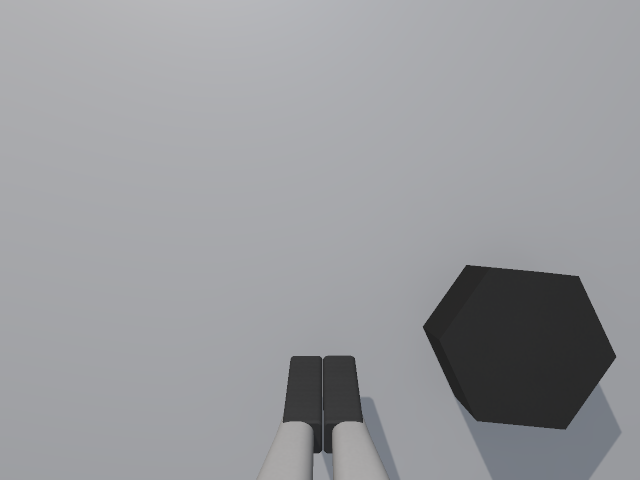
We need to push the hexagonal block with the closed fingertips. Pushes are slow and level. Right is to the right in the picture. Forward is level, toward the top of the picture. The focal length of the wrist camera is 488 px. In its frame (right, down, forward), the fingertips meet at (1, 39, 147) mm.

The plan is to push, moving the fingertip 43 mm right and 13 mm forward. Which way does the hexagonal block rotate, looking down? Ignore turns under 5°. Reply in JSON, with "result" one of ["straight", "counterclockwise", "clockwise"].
{"result": "clockwise"}

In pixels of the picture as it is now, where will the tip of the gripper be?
(466, 324)

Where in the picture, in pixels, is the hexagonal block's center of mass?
(511, 340)

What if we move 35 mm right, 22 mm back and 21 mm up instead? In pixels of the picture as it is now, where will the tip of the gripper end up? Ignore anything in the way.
(457, 474)
